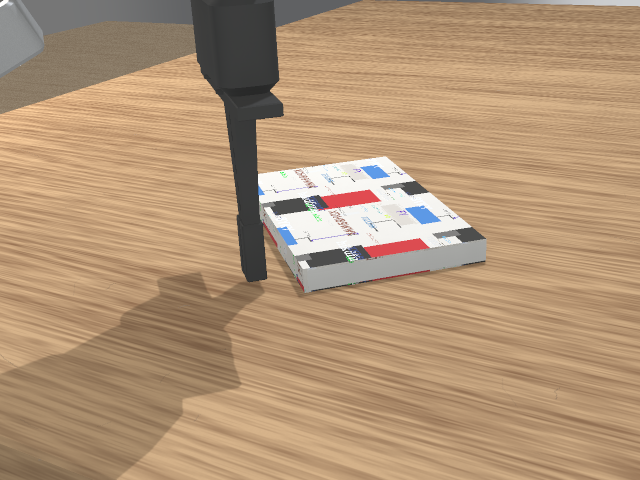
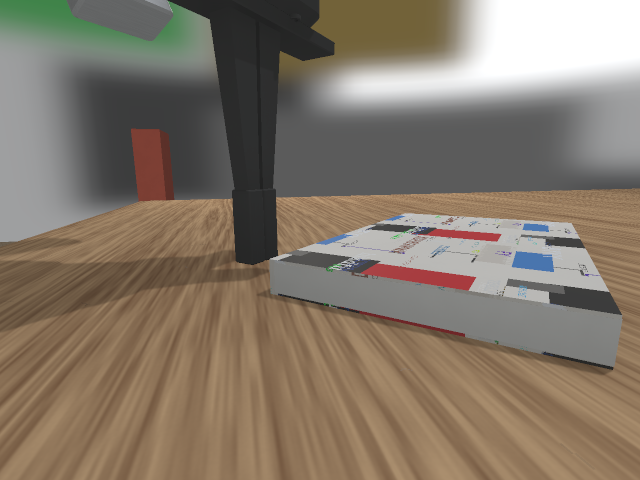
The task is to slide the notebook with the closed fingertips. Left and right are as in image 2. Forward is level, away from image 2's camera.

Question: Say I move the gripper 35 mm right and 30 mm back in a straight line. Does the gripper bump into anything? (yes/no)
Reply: yes
